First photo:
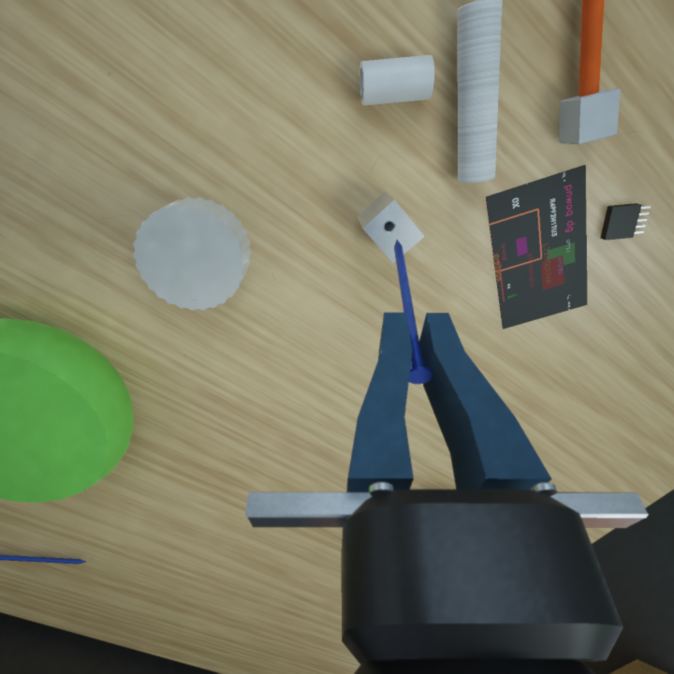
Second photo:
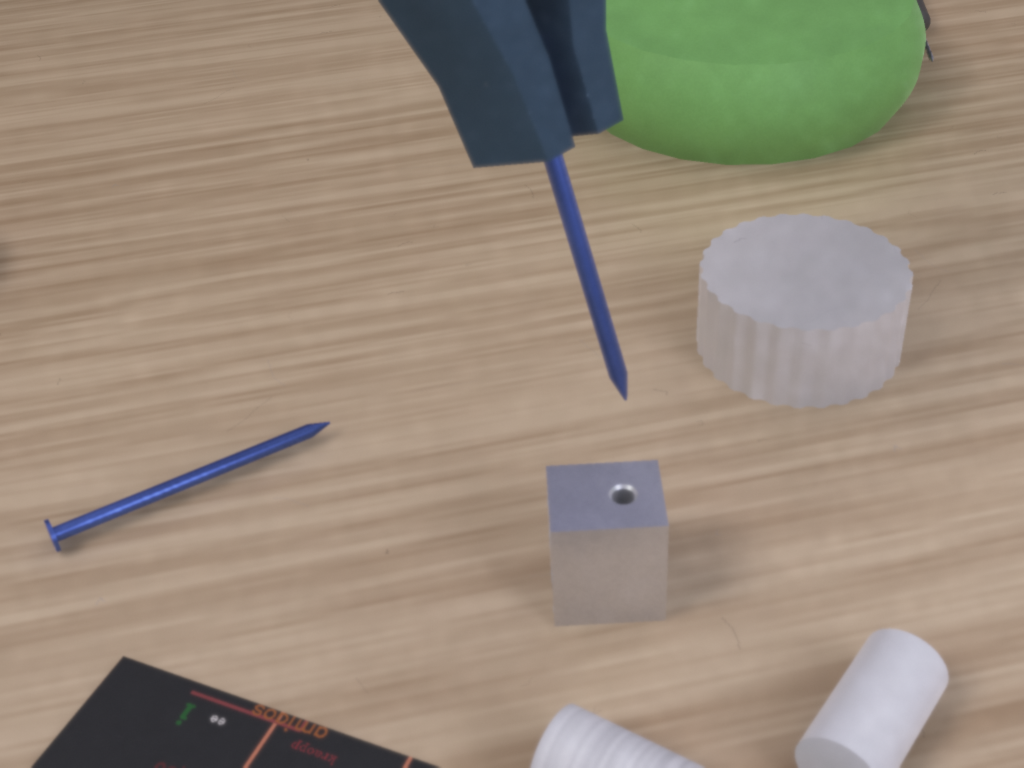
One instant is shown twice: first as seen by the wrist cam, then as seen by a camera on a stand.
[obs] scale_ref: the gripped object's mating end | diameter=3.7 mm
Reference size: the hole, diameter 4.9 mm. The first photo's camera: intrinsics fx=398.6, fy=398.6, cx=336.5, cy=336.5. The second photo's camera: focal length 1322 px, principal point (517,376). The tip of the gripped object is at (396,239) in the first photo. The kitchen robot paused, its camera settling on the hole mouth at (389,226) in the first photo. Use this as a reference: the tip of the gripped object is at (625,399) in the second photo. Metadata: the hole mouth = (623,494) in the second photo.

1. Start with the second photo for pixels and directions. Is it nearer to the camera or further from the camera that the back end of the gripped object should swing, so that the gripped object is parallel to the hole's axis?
Nearer

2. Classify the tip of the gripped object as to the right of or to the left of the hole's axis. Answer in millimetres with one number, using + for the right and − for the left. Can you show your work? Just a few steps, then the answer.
Tip at (625,399), hole at (623,494)
Gap along the axis ≈ 25.2 mm
Pushed straight in, it lands at (625,492)
Its miss has a component of 2.2 px to the right
Scale that way ≈ 4.77 px/mm
Offset = 2.2 / 4.77 = 0.5 mm
Final answer: 0.5

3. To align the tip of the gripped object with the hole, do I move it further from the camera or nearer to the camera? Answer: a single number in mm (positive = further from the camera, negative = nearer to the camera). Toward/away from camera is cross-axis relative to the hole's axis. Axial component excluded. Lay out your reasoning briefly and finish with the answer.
The second photo: tip at (625,399), hole at (623,494)
The first photo: tip at (396,239), hole at (389,226)
Let g be the gap along the axis, d the offset away from the second photo's camera, and s the offset to the right in the second photo
s ≈ 0.5 mm
In the second photo it looks 18.7 mm out along the axis: 0.72 g + 0.69 d = 18.7
In the first photo it looks -0.7 mm across the axis (right is positive): -1.0 d + 0.04 s = -0.7
Solving: g = 25.3 mm, d = 0.7 mm
Final answer: -0.7

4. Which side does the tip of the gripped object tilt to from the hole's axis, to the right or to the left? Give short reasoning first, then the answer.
Tip at (625,399)
30 mm back along its center line: (584,261)
If it were straight, that would be at (626,274)
The difference has a component of 42.9 px to the left
At about 5.34 px/mm, that's 42.9 / 5.34 = 8.0 mm
Its back end leans asin(8.0 / 30) = 15° that way, so its tip points to the right
Final answer: Right
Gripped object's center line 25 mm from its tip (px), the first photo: (403,277)
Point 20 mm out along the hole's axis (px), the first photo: (396,236)
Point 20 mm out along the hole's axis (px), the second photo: (623,422)
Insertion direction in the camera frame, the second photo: [0.05, 0.78, 0.62]
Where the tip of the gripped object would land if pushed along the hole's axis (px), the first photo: (387,227)
